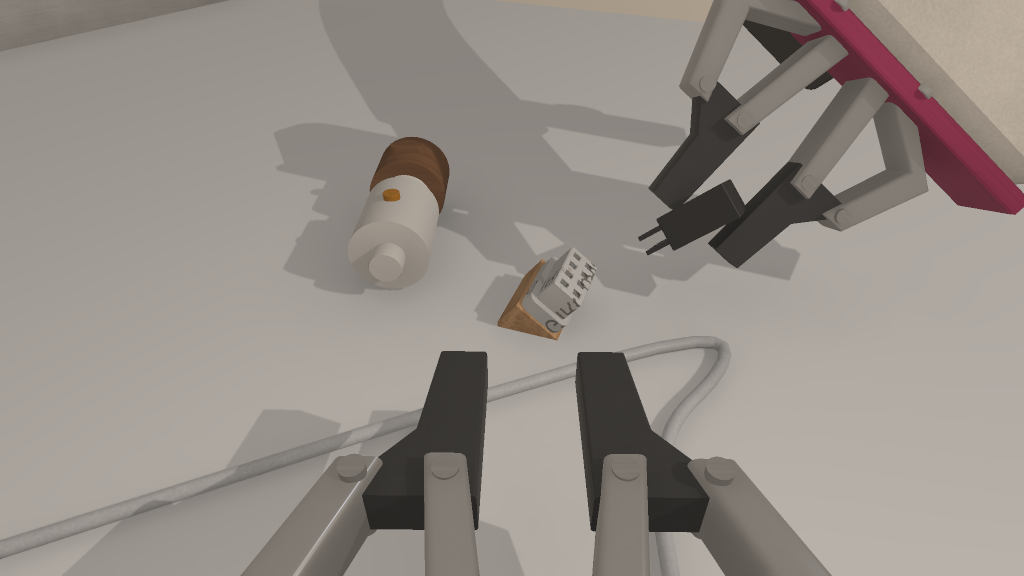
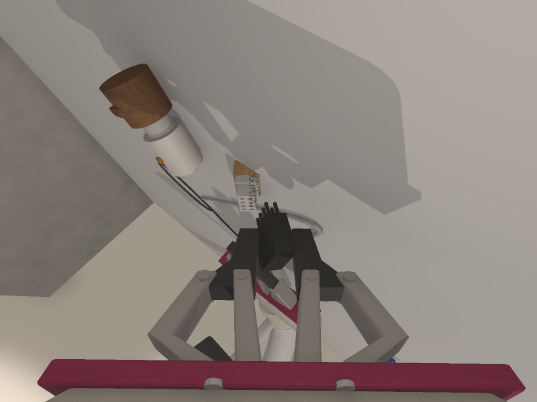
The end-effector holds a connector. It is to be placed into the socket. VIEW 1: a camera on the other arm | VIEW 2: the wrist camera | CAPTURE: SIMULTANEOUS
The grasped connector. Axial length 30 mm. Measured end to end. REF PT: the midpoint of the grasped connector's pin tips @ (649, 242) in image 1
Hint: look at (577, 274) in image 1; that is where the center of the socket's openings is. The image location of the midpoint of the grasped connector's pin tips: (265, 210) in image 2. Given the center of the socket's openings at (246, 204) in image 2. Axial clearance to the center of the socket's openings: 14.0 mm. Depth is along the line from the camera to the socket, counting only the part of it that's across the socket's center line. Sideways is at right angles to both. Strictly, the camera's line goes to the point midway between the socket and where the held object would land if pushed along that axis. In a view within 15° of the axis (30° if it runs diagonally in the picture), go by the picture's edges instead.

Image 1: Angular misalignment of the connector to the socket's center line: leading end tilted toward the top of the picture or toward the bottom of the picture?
up

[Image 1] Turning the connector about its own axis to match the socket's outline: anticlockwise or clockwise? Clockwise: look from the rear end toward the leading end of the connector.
anticlockwise

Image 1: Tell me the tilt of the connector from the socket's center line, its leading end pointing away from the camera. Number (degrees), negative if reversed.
-10

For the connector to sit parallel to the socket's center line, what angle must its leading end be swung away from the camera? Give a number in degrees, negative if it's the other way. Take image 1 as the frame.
10

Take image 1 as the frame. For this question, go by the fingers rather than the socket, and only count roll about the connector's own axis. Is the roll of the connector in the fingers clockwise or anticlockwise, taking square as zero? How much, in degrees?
19° clockwise

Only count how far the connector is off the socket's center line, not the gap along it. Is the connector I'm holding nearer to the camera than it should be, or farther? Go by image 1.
It's farther than it should be.

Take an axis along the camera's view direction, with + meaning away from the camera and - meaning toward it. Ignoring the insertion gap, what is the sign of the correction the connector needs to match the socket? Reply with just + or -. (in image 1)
-
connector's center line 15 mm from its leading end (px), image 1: (690, 220)
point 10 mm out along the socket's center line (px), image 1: (598, 256)
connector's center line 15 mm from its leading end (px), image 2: (271, 234)
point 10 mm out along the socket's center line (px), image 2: (246, 218)
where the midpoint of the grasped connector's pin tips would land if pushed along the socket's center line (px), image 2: (266, 188)
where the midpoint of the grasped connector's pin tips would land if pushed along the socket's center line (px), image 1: (619, 265)

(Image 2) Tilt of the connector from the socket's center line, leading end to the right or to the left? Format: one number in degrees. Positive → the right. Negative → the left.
-13

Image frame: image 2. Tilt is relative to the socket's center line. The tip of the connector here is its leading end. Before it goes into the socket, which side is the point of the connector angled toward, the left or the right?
It's angled toward the left.
